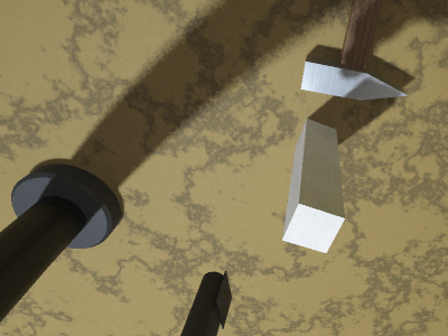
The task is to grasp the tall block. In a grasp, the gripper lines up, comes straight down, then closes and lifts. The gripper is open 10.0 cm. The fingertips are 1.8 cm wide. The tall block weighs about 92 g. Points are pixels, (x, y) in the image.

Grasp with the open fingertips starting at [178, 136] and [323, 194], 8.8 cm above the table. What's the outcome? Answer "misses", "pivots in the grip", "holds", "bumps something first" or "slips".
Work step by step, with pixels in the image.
Way in: a finger hits the tall block at [331, 222].
Answer: bumps something first
